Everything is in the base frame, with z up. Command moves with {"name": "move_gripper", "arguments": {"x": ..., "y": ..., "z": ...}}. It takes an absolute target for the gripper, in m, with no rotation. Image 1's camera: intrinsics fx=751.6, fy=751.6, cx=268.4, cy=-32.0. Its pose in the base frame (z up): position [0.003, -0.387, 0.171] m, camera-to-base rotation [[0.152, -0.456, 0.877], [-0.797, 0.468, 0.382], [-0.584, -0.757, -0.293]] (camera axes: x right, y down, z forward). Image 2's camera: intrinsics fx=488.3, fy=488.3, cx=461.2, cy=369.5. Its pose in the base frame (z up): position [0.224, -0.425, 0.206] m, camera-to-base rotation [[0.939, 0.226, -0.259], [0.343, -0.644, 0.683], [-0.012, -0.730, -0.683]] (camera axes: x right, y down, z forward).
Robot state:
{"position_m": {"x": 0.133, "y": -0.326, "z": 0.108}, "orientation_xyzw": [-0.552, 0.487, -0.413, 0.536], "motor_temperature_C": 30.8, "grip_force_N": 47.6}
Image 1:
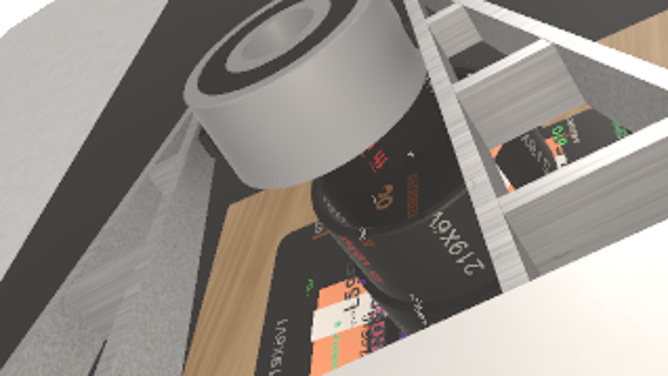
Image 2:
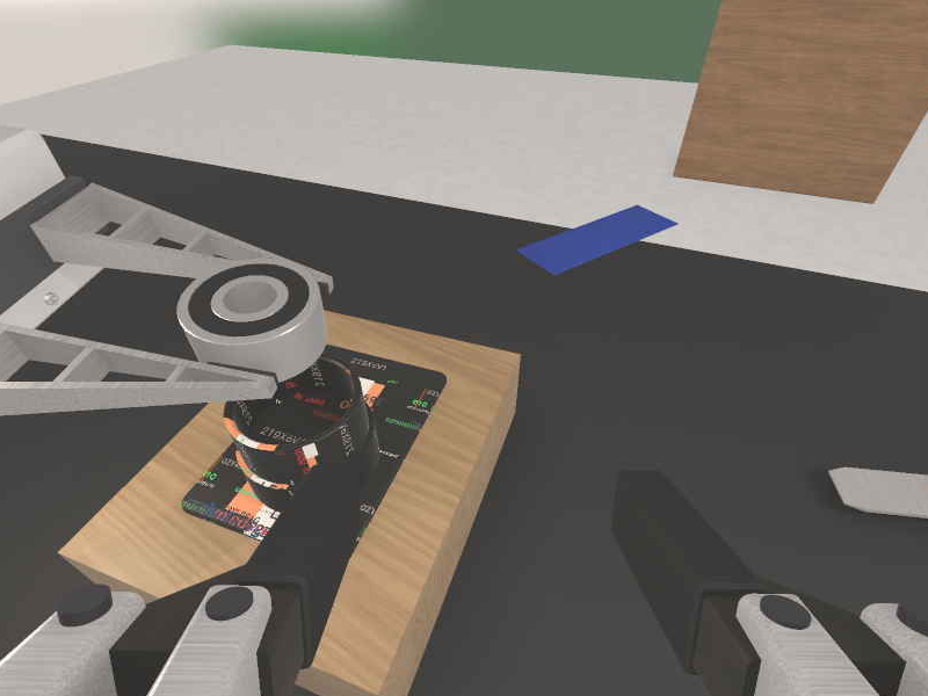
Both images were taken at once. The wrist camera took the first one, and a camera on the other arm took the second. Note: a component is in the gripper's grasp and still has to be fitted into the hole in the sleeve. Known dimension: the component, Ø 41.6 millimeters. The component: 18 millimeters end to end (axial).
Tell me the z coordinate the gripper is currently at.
0.108
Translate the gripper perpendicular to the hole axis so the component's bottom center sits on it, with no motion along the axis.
{"name": "move_gripper", "arguments": {"x": 0.142, "y": -0.331, "z": 0.108}}
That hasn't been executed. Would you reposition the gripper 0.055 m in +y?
{"name": "move_gripper", "arguments": {"x": 0.133, "y": -0.271, "z": 0.108}}
